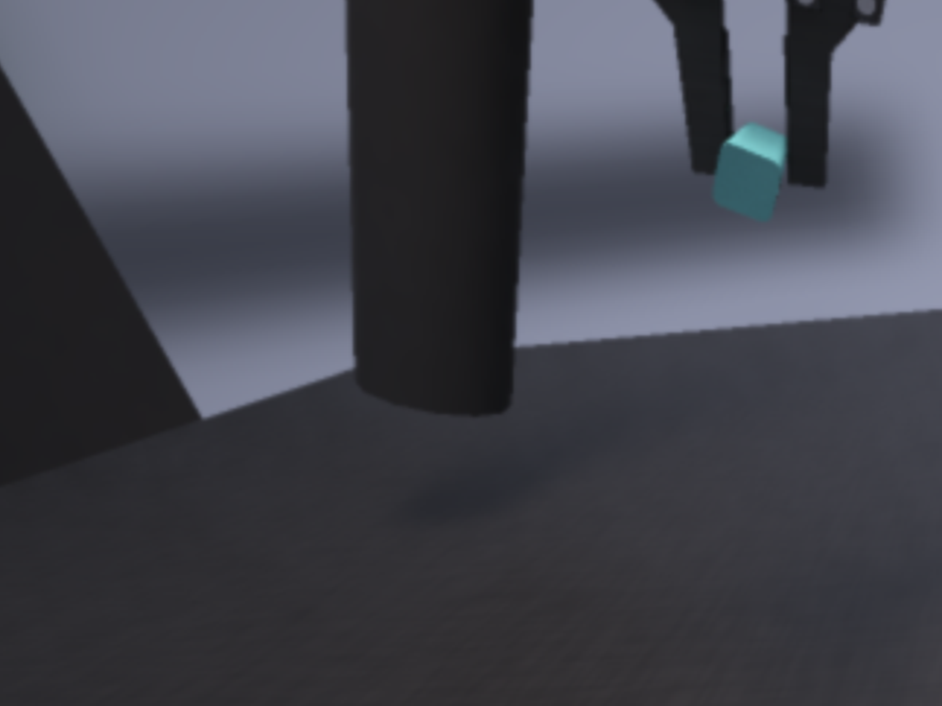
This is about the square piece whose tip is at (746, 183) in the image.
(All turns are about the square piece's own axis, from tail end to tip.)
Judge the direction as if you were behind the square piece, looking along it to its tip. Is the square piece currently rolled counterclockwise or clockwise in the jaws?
counterclockwise
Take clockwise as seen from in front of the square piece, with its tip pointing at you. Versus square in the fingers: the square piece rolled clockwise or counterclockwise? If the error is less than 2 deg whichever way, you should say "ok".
clockwise
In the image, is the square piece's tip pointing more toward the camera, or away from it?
toward
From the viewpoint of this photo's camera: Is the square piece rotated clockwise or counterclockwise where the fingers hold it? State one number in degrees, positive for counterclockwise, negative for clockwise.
-15
